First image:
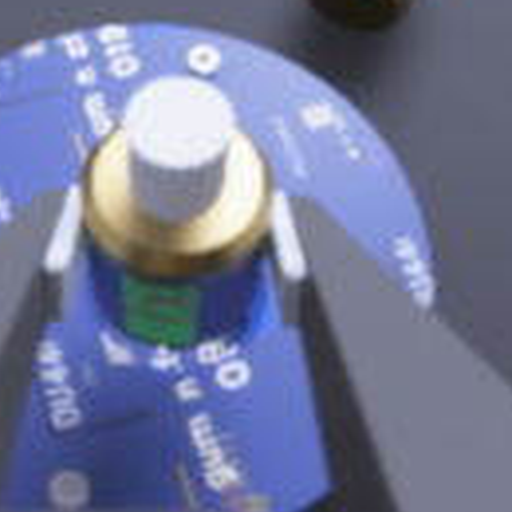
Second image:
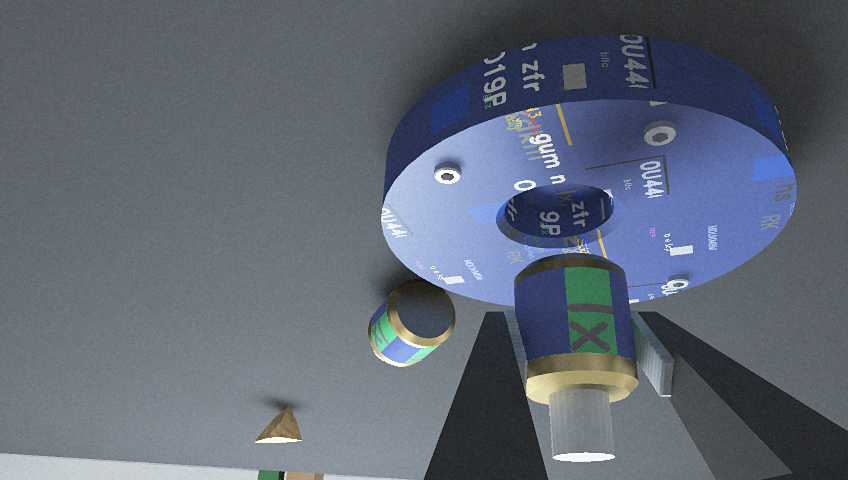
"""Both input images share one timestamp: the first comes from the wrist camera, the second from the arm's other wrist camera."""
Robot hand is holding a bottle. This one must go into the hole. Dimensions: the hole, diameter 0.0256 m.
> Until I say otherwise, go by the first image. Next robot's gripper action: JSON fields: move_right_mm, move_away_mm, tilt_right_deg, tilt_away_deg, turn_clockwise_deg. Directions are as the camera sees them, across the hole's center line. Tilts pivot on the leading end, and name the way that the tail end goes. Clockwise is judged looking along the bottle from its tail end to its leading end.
{"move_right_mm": 0.3, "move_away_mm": 4.6, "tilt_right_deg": 2, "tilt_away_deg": -3, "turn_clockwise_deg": 0}
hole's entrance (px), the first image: (175, 291)
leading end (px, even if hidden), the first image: (174, 278)
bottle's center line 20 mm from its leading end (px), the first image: (176, 208)
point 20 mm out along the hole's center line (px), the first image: (180, 239)
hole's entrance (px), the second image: (558, 218)
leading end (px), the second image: (568, 271)
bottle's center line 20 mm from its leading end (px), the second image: (575, 361)
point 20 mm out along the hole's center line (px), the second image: (563, 295)
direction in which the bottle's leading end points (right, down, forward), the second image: [0.02, -0.91, 0.42]
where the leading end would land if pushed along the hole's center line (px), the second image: (563, 208)
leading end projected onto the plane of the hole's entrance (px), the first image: (171, 317)

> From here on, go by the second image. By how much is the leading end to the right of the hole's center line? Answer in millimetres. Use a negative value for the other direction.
1.3

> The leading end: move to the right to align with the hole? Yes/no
no
